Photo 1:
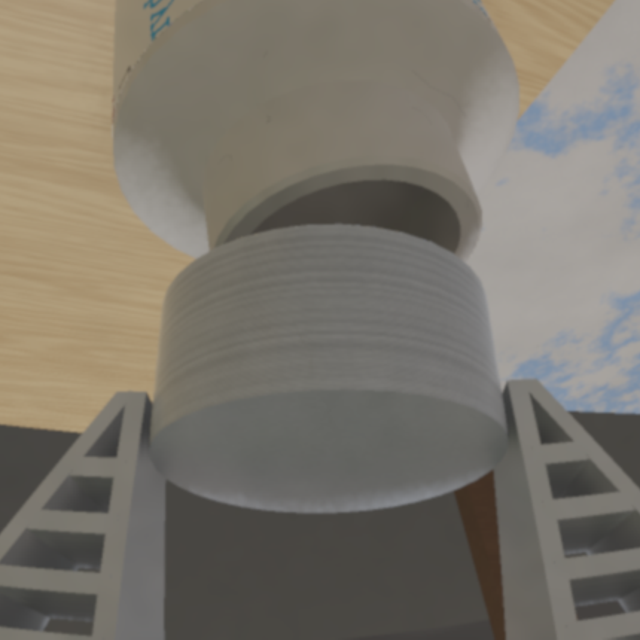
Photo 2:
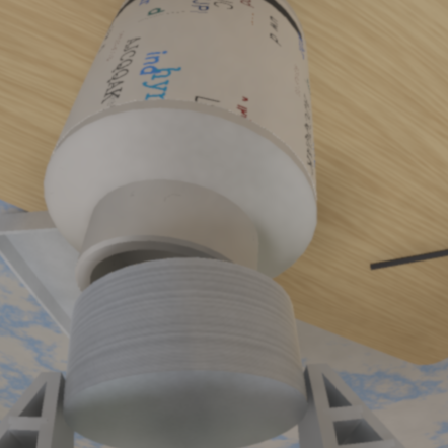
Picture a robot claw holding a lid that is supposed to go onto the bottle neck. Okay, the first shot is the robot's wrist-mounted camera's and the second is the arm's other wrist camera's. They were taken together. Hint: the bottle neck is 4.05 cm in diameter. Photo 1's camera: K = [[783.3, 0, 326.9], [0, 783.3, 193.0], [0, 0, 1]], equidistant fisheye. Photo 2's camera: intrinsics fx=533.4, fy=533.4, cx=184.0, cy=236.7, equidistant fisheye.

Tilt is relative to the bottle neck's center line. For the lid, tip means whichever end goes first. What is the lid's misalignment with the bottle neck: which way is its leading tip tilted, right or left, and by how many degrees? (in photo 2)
Left, 9 degrees
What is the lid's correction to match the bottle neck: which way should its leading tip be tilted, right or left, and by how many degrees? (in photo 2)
Right, 9 degrees
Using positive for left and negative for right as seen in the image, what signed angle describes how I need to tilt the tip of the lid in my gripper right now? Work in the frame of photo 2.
-9°
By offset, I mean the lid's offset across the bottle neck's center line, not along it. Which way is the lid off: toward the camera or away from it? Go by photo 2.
Toward the camera, 3.4 mm.
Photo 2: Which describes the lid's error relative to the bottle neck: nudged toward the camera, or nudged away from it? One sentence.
It's nudged toward the camera.
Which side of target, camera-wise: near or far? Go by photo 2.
Near.
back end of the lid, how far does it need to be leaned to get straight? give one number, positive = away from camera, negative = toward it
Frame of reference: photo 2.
+3°
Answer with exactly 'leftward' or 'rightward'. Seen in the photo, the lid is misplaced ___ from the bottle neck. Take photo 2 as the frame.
rightward
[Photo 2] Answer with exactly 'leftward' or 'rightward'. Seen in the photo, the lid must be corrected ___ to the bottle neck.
leftward
